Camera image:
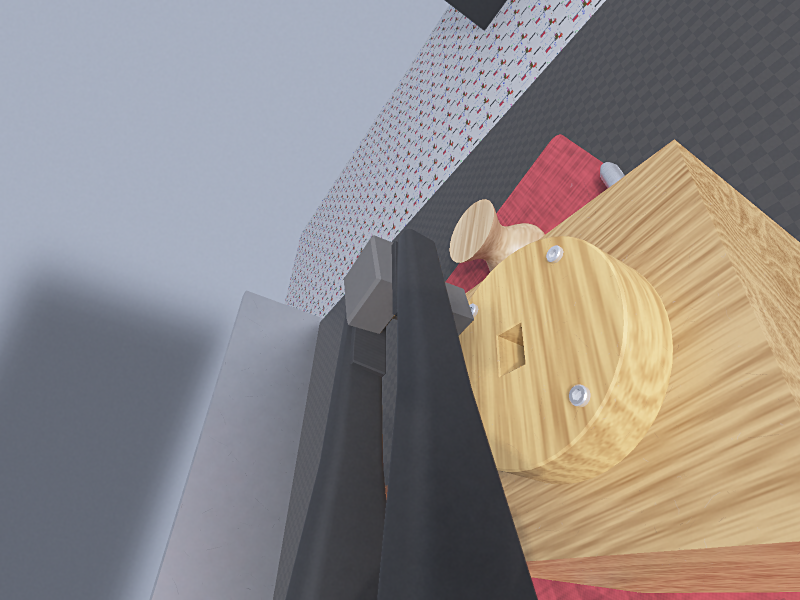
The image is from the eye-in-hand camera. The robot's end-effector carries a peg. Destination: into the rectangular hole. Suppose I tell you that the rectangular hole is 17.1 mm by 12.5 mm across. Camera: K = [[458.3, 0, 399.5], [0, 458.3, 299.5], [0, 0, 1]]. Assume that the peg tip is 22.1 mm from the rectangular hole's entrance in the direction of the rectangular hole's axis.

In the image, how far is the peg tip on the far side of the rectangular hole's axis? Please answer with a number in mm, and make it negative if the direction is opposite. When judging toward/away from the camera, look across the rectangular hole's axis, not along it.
3.9
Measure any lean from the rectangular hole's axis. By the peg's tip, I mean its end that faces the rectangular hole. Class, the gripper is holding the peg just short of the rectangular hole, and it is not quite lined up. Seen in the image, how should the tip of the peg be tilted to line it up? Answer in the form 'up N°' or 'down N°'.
down 4°
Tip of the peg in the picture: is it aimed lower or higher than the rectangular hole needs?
higher
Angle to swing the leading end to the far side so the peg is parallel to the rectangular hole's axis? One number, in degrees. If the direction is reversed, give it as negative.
-3
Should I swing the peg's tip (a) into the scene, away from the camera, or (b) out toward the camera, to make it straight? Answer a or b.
b
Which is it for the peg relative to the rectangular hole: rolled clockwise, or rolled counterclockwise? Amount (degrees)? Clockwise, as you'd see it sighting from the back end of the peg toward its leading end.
counterclockwise, 14°
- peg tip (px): (462, 314)
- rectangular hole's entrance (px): (509, 348)
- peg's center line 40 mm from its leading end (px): (362, 280)
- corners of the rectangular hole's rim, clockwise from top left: (496, 335), (520, 321), (524, 363), (499, 375)
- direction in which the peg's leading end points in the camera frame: [0.85, 0.28, 0.45]
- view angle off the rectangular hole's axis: 51°
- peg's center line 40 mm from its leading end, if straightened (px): (363, 271)
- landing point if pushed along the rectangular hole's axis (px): (508, 333)
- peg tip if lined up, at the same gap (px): (462, 329)
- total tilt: 4°
